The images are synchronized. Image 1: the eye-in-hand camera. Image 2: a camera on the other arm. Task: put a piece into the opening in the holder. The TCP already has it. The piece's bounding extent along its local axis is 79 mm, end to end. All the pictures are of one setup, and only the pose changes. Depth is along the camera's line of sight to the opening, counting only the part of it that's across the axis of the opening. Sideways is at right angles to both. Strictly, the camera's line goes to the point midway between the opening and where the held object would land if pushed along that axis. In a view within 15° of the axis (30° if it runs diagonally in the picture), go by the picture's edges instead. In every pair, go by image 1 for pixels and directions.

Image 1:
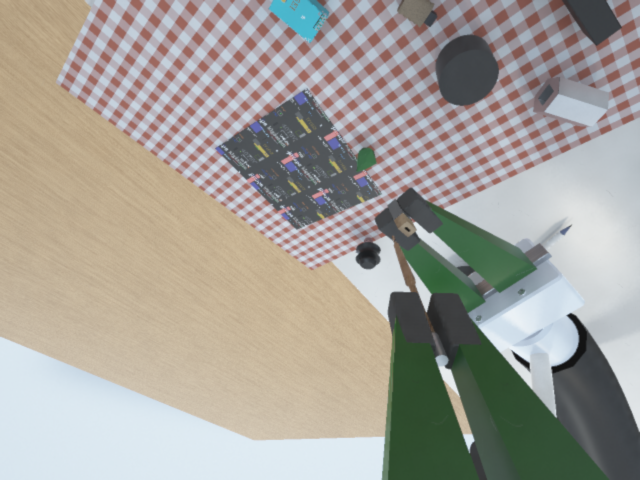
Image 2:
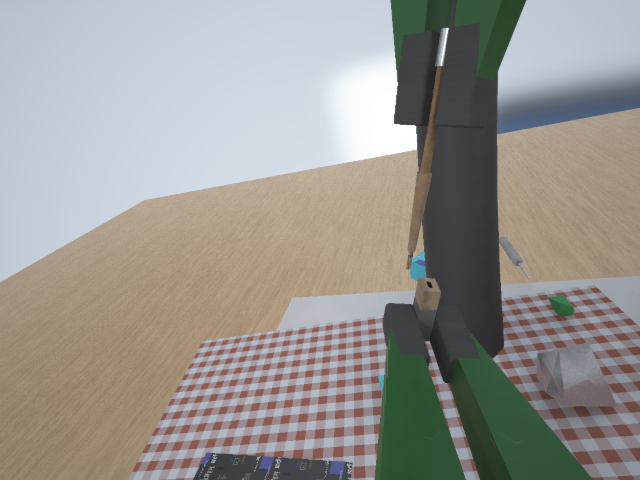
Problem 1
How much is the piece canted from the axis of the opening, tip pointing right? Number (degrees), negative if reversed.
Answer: 1
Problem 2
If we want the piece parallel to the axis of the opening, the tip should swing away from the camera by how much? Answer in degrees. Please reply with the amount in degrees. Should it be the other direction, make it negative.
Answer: -6
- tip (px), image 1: [393, 238]
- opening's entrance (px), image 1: [407, 229]
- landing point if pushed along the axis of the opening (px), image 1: [391, 233]

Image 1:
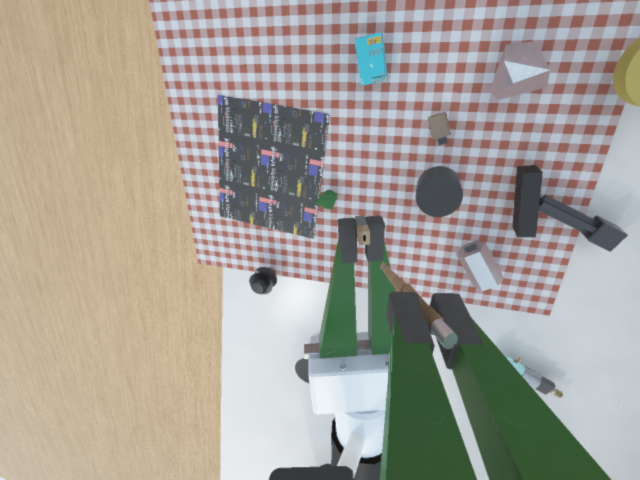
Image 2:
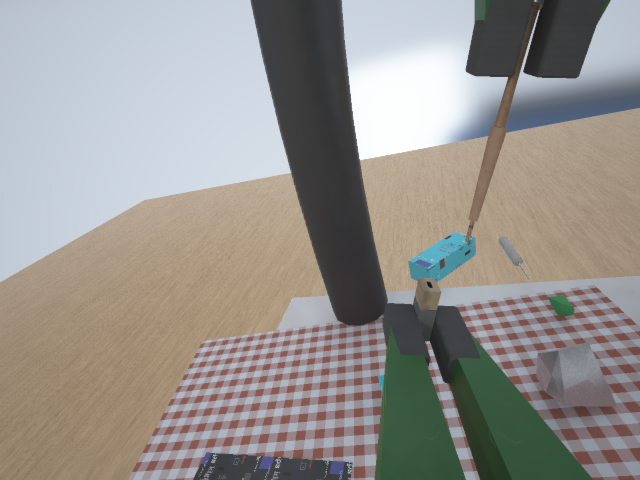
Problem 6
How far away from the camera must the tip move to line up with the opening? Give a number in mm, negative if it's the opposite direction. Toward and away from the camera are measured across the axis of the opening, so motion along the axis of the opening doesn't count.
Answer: -7.8
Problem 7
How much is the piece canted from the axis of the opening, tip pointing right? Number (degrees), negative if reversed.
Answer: -9
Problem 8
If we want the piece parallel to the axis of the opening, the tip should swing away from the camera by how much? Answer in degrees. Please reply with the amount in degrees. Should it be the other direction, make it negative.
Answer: -10
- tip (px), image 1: [382, 265]
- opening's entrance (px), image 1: [364, 238]
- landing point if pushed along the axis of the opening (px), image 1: [375, 246]

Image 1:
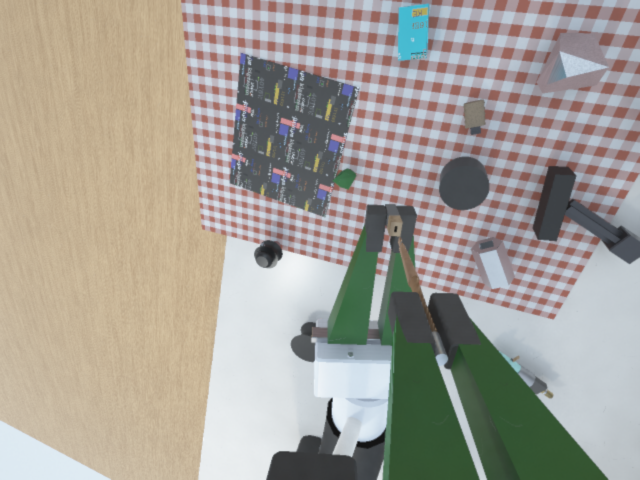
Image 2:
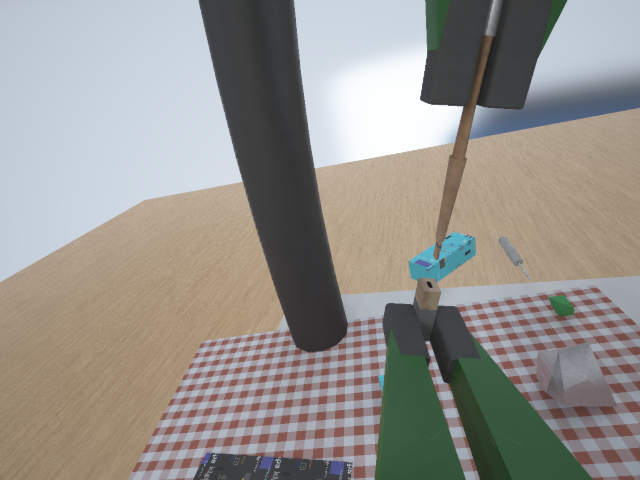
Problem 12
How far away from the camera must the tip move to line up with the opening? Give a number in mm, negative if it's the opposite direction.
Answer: 0.0
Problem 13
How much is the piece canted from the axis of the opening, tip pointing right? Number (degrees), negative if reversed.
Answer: 0
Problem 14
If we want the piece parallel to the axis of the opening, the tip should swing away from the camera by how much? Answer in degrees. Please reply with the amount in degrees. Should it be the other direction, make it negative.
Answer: 0
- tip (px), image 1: [399, 240]
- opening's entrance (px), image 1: [395, 229]
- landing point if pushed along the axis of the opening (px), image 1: [395, 229]
